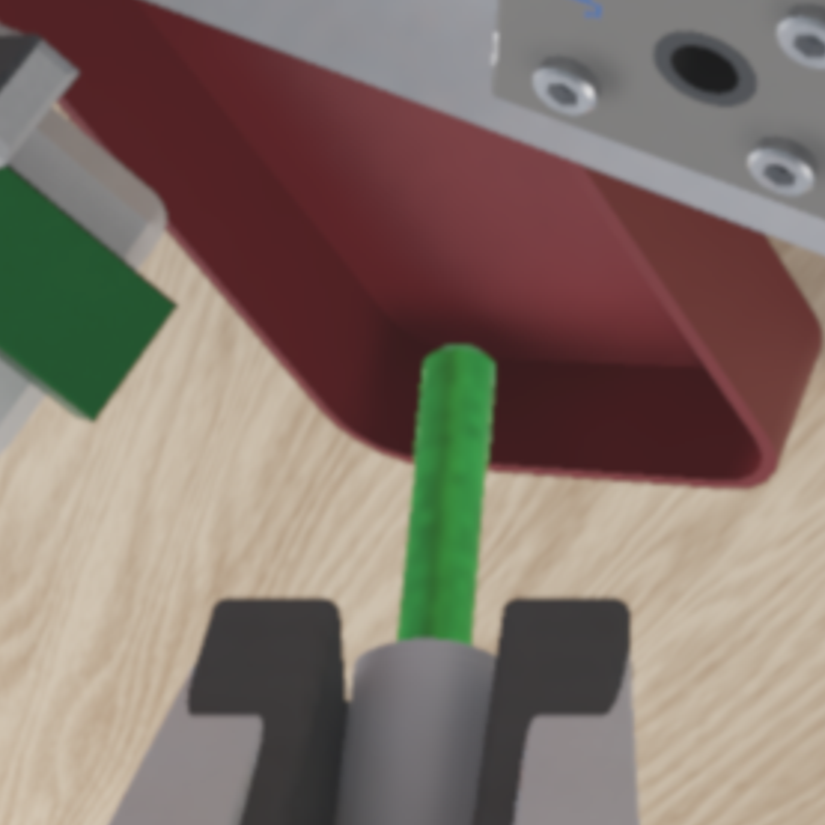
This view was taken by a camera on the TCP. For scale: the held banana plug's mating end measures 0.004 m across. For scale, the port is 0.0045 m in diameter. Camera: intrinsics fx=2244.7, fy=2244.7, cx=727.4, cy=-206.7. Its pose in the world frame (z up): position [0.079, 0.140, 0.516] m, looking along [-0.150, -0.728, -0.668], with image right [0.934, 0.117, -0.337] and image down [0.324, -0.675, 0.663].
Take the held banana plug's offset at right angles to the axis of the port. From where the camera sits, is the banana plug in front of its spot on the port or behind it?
behind
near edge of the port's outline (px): (714, 49)
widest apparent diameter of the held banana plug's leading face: 49 px
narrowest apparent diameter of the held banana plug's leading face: 25 px
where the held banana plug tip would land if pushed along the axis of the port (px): (600, 79)
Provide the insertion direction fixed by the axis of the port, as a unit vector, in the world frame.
[0.00, 0.00, -1.00]
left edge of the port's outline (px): (671, 53)
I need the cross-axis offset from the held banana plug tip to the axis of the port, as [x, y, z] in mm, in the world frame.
[6.5, 4.9, 0.0]
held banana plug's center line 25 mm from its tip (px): (418, 813)
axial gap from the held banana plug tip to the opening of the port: 21 mm
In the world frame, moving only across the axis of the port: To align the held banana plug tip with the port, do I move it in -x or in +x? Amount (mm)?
+x, 7 mm
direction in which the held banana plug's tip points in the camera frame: [0.00, -0.72, 0.69]
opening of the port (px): (704, 69)
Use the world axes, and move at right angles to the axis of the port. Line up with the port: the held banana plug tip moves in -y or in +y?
+y
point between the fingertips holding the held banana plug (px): (430, 740)
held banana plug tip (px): (460, 357)
